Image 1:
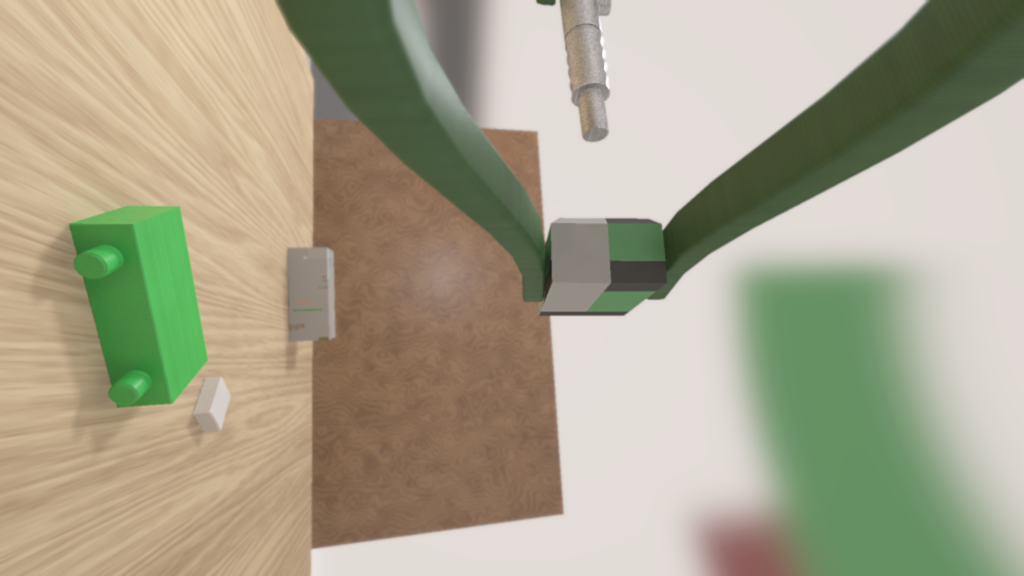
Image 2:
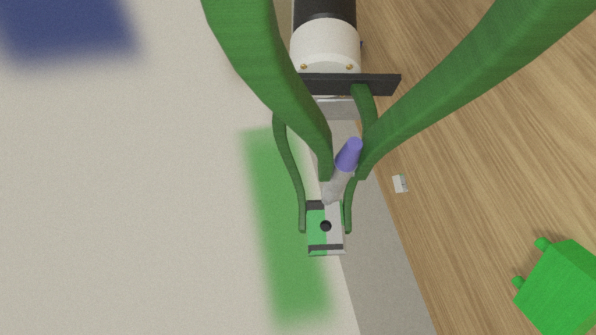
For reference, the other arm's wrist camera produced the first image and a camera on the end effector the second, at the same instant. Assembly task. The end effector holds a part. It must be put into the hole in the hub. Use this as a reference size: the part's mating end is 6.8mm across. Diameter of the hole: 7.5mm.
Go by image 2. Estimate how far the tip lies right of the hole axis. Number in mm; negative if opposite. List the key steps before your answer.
Tip at [327, 200], hole at [325, 225]
Gap along the axis ≈ 25.0 mm
Pushed straight in, it lands at [324, 210]
Its miss has a component of 0.8 px left
Scale that way ≈ 1.48 px/mm
Offset = 0.8 / 1.48 = 0.5 mm
Answer: -0.5
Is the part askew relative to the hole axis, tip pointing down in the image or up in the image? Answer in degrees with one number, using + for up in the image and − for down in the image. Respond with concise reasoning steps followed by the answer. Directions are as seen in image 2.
Tip at [327, 200]
50 mm back along its center line: [343, 167]
If it were straight, that would be at [335, 167]
The difference has a component of 0.7 px up in the image
At about 2.15 px/mm, that's 0.7 / 2.15 = 0.3 mm
Its rear end leans asin(0.3 / 50) = 0° that way
Answer: 0
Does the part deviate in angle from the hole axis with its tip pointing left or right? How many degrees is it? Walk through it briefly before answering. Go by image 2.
Tip at [327, 200]
50 mm back along its center line: [343, 167]
If it were straight, that would be at [335, 167]
The difference has a component of 8.2 px right
At about 2.34 px/mm, that's 8.2 / 2.34 = 3.5 mm
Its rear end leans asin(3.5 / 50) = 4° that way, so its tip points left
Answer: 4° left
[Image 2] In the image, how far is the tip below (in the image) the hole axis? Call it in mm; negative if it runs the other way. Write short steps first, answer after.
Tip at [327, 200], hole at [325, 225]
Gap along the axis ≈ 25.0 mm
Pushed straight in, it lands at [324, 210]
Its miss has a component of 15.6 px up in the image
Scale that way ≈ 1.47 px/mm
Offset = 15.6 / 1.47 = 10.6 mm
Answer: -10.6
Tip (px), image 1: [595, 135]
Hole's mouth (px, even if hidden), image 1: [591, 242]
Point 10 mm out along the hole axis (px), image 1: [589, 207]
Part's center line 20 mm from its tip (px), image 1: [586, 67]
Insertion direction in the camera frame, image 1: [0.01, 0.97, -0.24]
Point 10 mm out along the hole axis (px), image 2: [326, 222]
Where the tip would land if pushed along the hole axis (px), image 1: [600, 227]
